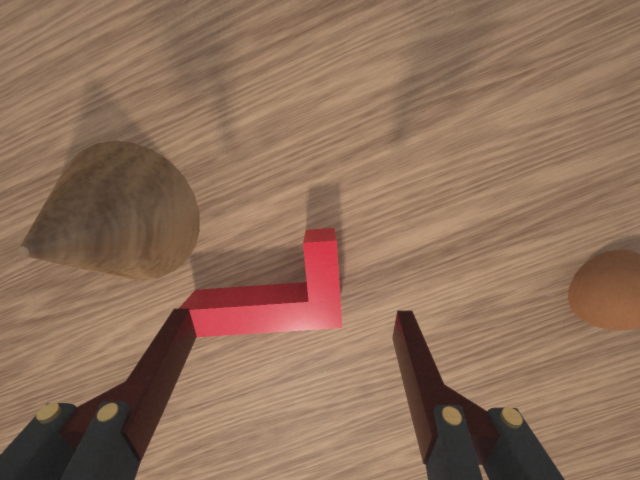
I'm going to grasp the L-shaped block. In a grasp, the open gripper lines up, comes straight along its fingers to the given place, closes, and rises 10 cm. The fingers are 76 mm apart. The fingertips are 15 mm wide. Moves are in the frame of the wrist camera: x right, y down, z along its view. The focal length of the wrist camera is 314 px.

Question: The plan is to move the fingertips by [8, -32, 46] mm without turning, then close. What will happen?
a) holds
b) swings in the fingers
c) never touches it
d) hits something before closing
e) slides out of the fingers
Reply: a

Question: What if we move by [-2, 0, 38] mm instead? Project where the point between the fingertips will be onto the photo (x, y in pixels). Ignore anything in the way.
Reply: [296, 303]

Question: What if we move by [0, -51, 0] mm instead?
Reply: [293, 189]
